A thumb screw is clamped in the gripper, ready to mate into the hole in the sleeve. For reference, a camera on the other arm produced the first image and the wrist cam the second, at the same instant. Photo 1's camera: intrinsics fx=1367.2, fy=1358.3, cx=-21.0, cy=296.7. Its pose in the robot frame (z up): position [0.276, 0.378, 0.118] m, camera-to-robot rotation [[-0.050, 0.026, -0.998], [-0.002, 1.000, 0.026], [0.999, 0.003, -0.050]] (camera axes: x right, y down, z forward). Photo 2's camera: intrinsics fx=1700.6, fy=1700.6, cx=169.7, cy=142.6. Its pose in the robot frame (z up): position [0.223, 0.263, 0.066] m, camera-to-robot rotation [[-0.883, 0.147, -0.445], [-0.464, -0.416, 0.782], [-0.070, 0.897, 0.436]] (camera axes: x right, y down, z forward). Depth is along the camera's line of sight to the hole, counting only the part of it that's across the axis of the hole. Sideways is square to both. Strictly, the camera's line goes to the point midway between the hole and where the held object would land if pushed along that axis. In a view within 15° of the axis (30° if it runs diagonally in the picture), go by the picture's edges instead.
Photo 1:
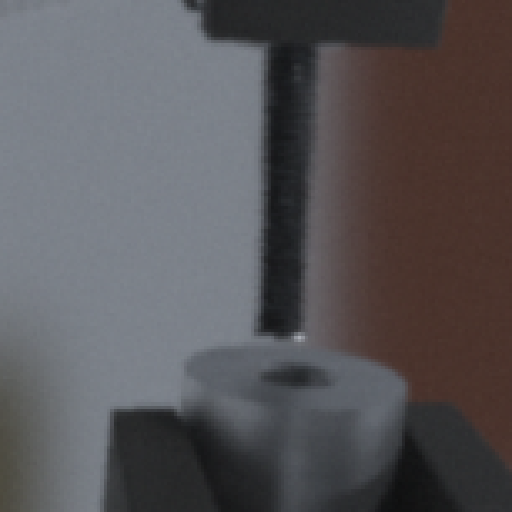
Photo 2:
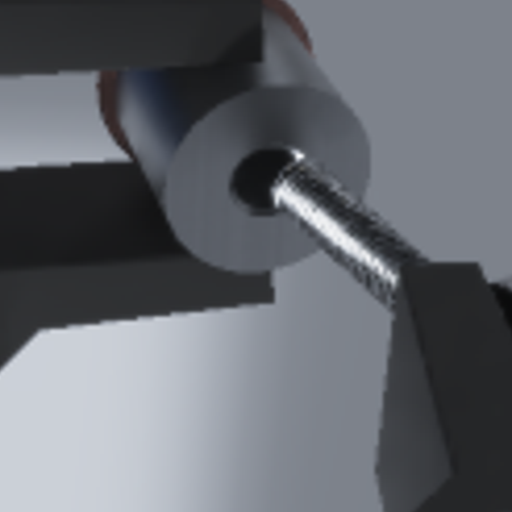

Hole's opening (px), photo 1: (293, 374)
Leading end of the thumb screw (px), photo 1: (279, 338)
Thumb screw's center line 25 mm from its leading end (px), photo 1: (290, 88)
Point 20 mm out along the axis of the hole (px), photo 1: (312, 176)
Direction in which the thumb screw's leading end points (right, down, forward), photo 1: [-0.04, 1.00, 0.03]
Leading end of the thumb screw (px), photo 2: (297, 183)
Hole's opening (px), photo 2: (269, 181)
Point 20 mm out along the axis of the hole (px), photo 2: (338, 291)
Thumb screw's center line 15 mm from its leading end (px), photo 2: (381, 260)
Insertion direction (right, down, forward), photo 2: [-0.26, -0.48, 0.84]
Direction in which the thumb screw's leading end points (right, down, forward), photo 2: [-0.46, -0.45, 0.77]
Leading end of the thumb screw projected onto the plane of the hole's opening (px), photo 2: (287, 167)
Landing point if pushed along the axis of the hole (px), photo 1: (276, 369)
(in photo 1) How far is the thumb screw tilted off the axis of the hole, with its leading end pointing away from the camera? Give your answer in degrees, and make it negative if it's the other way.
-12
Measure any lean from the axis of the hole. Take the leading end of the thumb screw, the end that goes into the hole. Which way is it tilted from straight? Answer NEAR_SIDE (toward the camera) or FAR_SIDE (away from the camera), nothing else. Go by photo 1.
NEAR_SIDE
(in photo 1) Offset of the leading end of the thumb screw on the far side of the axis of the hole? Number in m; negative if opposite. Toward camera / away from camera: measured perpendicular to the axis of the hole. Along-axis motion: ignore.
0.0014
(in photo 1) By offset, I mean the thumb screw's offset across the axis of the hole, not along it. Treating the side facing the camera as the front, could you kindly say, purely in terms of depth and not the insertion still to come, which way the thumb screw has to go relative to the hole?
Toward the front
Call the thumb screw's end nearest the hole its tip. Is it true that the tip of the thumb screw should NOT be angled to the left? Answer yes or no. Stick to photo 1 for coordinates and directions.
no
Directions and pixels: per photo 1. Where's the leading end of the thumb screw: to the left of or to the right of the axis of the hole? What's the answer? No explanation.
Left
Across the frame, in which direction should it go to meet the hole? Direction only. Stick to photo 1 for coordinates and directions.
right
